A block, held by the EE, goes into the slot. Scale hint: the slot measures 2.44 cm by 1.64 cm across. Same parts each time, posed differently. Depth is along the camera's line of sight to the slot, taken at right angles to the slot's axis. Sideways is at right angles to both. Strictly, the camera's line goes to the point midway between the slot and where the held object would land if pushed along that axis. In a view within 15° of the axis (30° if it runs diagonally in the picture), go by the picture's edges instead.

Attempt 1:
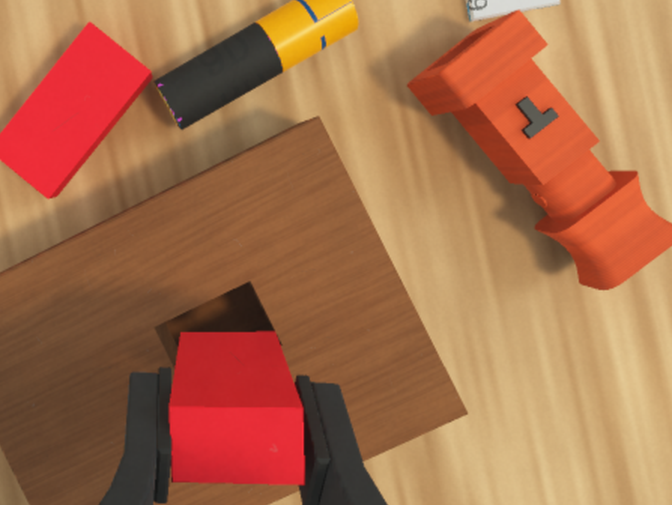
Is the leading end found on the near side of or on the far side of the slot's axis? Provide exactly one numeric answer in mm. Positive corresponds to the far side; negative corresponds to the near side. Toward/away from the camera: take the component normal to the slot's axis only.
+2
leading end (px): (228, 359)
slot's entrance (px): (217, 336)

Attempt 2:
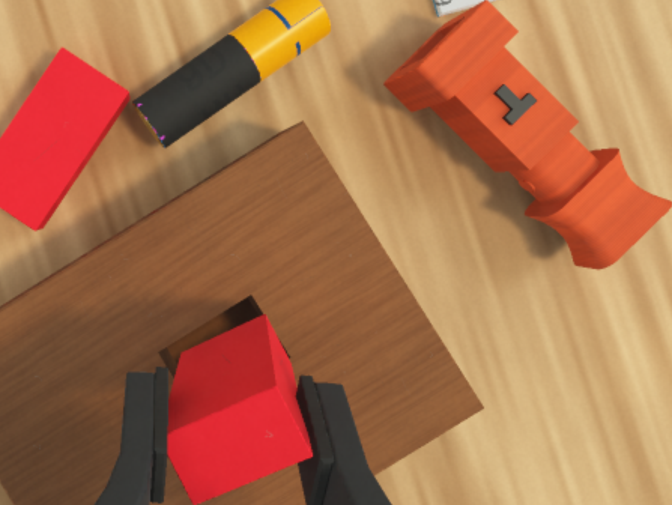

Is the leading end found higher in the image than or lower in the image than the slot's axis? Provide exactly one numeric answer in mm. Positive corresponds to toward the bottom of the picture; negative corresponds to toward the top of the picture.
-1
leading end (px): (235, 357)
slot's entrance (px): (224, 354)

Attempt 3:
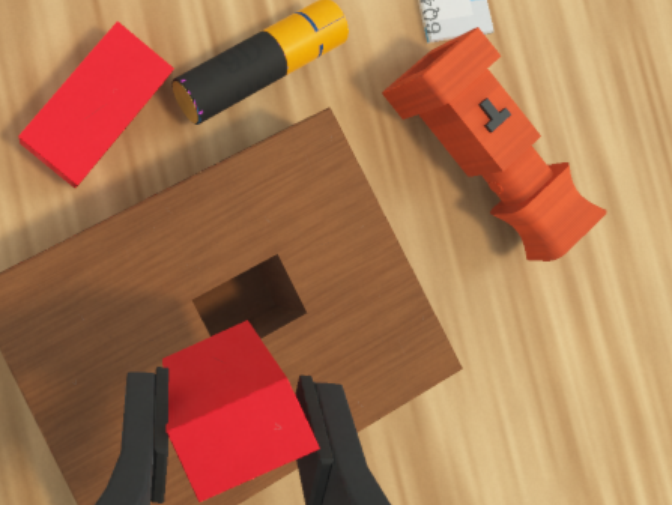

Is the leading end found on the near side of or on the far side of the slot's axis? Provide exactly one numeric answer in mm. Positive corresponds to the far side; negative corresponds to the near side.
-8
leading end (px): (216, 364)
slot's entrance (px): (250, 306)

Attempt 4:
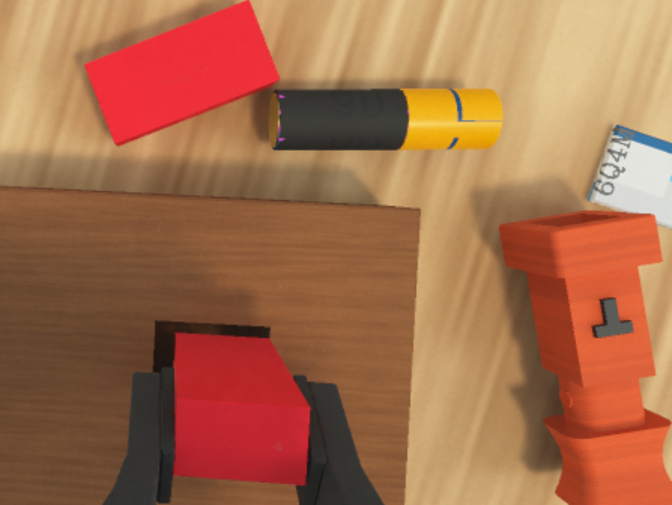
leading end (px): (220, 362)
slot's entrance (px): (210, 362)

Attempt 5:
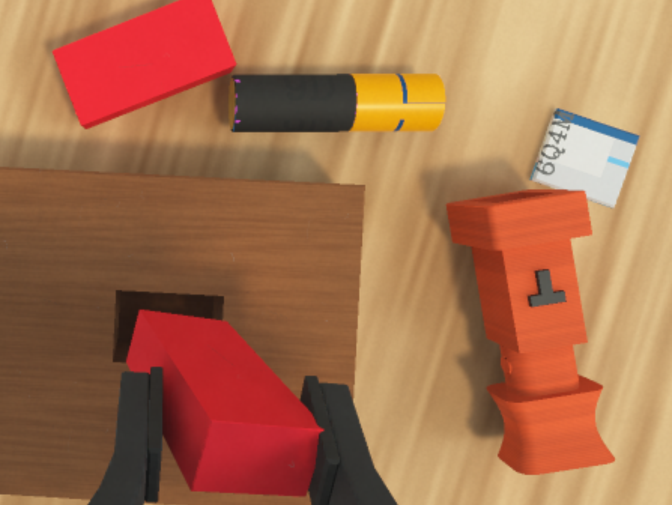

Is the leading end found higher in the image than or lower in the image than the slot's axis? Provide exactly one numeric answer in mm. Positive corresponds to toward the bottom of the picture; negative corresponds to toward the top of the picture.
0
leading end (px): (176, 340)
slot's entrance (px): (168, 329)

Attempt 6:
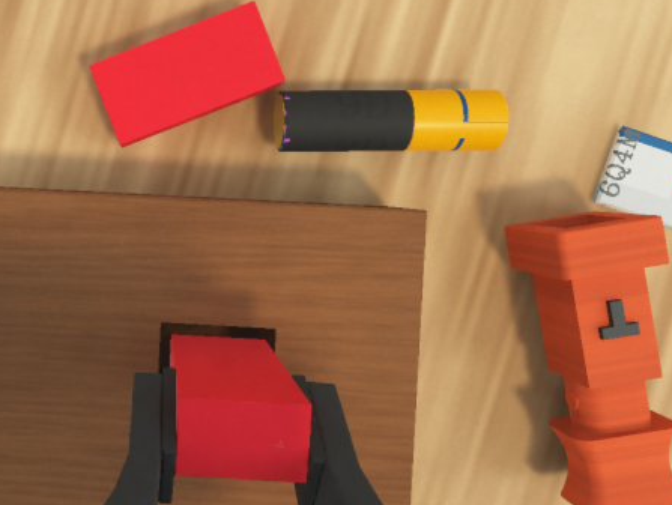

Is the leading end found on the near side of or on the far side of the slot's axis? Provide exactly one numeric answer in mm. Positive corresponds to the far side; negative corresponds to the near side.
0
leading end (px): (216, 364)
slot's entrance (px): (216, 363)

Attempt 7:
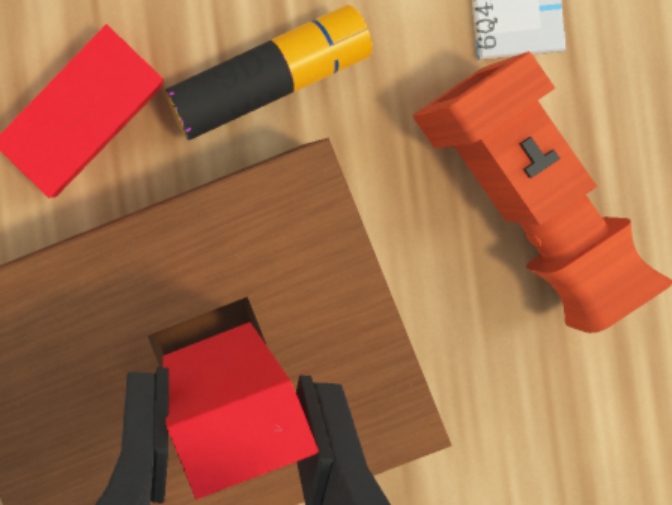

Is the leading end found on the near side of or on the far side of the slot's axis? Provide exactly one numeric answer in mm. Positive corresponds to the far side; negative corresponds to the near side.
+1
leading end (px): (216, 364)
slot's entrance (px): (210, 349)

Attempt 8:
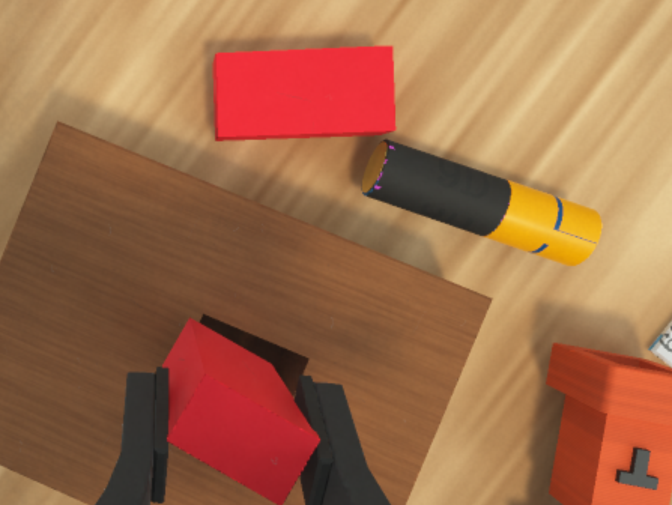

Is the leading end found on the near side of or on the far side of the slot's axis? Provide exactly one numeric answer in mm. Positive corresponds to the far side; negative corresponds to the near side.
-3
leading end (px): (216, 364)
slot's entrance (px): (241, 371)
